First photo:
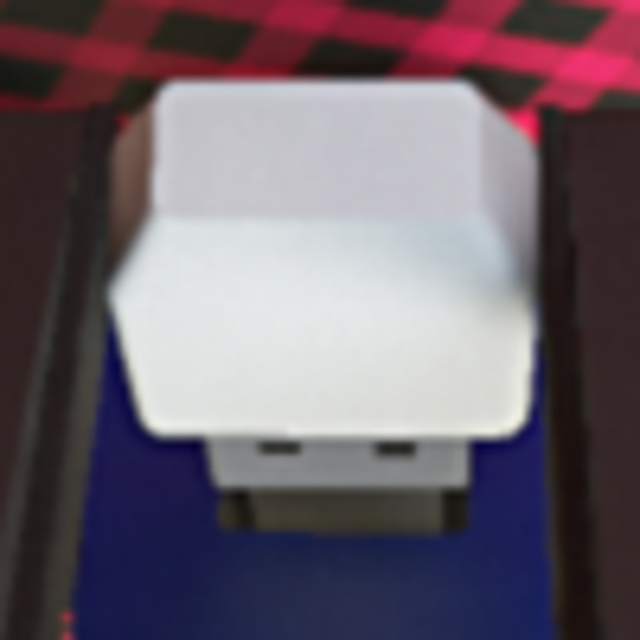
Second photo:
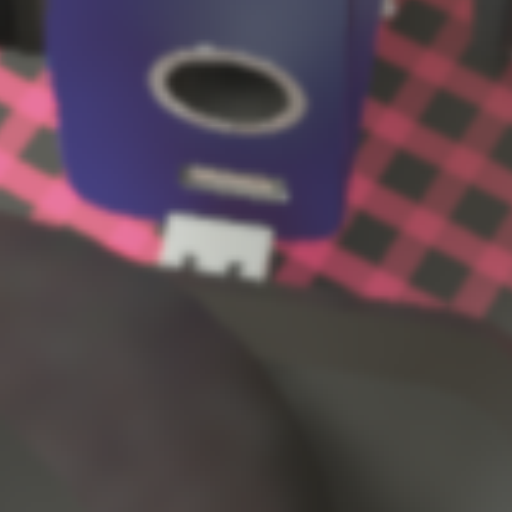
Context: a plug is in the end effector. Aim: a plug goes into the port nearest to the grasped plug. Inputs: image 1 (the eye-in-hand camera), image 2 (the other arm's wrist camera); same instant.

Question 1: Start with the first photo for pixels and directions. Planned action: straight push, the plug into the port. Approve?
Yes. It's lined up and straight, so push it straight in.
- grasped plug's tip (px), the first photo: (341, 443)
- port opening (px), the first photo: (344, 485)
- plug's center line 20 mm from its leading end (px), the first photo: (328, 284)
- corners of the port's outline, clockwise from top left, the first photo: (221, 437), (469, 438), (470, 533), (218, 532)
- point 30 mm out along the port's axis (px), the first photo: (325, 249)
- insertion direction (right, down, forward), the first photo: [0.00, 0.50, 0.86]
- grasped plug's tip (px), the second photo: (221, 229)
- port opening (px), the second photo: (231, 182)
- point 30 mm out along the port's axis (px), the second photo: (183, 414)
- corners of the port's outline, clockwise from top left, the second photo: (178, 164), (283, 180), (283, 200), (179, 184)
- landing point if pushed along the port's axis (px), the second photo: (231, 182)
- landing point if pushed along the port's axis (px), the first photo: (344, 485)
